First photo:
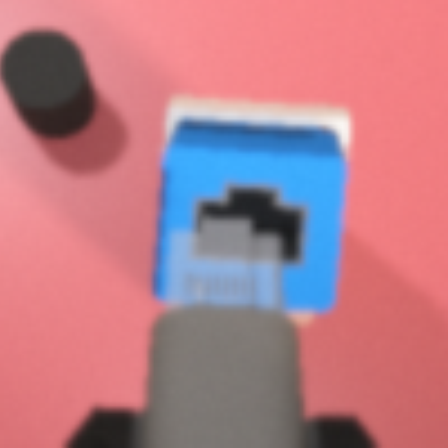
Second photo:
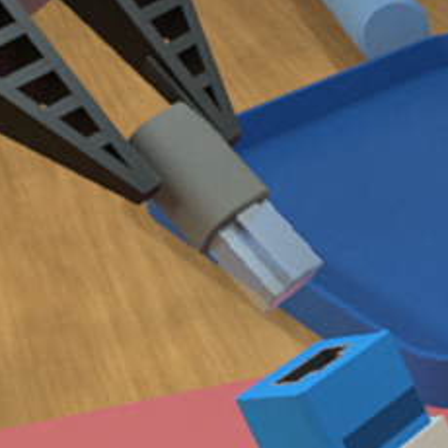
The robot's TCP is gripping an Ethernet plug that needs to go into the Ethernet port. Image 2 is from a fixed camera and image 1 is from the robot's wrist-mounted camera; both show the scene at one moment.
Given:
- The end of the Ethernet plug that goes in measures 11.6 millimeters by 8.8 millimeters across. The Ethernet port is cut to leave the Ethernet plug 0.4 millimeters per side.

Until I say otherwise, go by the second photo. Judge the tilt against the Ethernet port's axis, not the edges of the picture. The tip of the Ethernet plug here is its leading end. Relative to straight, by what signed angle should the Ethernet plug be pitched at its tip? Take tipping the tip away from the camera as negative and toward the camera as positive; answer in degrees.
-18°
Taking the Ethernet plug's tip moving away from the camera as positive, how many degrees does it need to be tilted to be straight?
18°
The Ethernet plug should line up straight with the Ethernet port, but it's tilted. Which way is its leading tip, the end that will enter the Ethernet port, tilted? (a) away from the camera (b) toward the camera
b
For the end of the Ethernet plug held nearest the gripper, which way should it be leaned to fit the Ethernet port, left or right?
right
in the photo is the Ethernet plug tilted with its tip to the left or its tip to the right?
right
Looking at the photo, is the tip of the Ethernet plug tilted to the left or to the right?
To the right.
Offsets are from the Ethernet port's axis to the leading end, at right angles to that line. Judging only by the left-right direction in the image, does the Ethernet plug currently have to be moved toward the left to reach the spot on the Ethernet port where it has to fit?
Yes
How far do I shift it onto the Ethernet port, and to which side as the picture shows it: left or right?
3.0 mm to the left
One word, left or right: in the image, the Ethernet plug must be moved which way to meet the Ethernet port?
left
